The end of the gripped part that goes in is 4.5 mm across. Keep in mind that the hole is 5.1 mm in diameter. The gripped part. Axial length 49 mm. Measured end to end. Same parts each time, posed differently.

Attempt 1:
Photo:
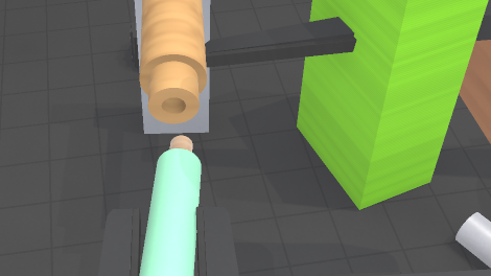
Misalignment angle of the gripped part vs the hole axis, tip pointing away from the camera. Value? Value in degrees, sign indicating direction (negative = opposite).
12
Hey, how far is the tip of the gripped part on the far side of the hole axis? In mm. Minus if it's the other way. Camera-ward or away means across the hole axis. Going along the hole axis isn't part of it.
-1
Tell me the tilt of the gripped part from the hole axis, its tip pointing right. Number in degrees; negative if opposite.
5
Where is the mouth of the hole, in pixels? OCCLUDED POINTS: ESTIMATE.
(173, 106)
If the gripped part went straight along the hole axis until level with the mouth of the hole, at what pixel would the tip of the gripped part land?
(180, 104)

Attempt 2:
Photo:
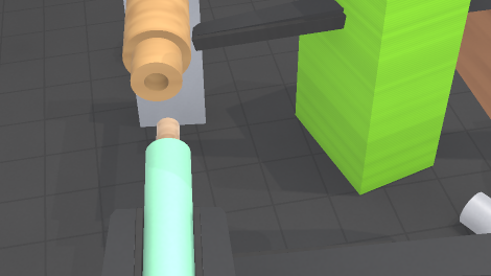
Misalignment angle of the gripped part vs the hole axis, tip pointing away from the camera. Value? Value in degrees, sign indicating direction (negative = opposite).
-2
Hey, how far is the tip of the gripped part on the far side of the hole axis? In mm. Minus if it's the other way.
1
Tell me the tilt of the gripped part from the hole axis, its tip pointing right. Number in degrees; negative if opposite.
0
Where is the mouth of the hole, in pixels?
(156, 82)
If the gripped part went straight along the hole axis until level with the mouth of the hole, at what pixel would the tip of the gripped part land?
(167, 85)

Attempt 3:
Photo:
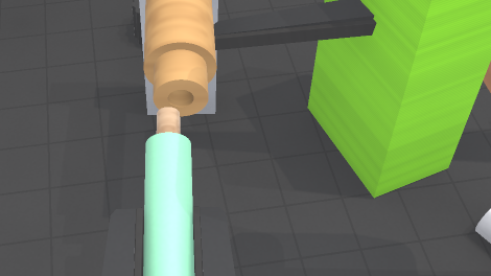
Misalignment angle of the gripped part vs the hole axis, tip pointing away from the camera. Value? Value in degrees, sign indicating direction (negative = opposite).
-6
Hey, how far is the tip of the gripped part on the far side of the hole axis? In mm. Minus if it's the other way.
0
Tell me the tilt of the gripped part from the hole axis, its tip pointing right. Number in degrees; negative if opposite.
0
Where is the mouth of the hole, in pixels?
(180, 98)
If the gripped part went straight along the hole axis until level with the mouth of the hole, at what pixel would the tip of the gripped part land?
(168, 100)

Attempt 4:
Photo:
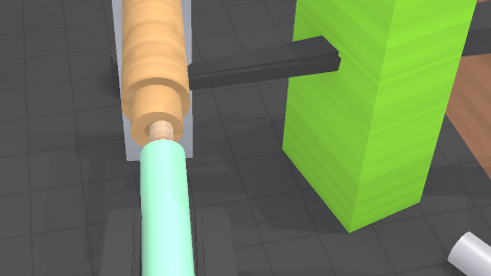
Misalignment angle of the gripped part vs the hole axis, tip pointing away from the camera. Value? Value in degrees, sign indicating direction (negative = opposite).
0
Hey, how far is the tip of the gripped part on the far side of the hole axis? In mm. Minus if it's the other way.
-5
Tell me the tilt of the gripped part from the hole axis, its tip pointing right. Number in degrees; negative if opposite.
0
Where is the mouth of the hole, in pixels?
(156, 130)
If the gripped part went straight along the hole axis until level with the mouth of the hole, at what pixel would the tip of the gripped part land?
(160, 114)
